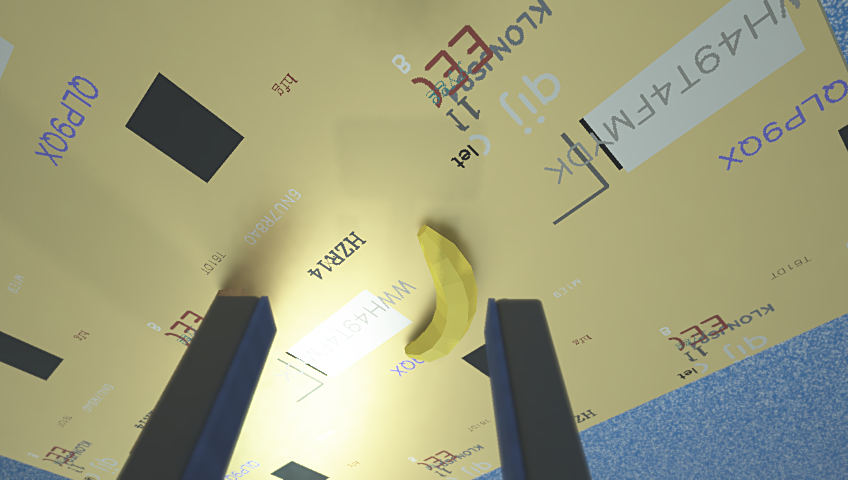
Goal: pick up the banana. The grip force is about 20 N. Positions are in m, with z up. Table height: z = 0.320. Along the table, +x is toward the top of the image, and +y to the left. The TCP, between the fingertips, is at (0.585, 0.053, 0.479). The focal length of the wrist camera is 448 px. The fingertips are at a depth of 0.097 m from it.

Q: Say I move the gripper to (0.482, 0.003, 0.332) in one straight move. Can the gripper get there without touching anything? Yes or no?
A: No
